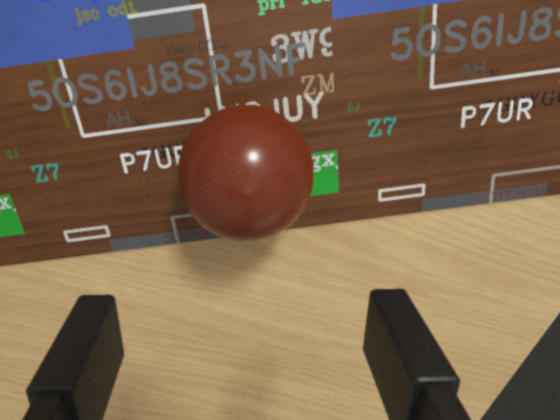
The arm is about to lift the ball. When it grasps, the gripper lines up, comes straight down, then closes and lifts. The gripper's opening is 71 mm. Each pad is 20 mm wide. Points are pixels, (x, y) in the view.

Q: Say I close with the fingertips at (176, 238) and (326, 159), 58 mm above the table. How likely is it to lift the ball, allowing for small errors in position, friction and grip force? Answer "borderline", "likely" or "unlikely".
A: unlikely
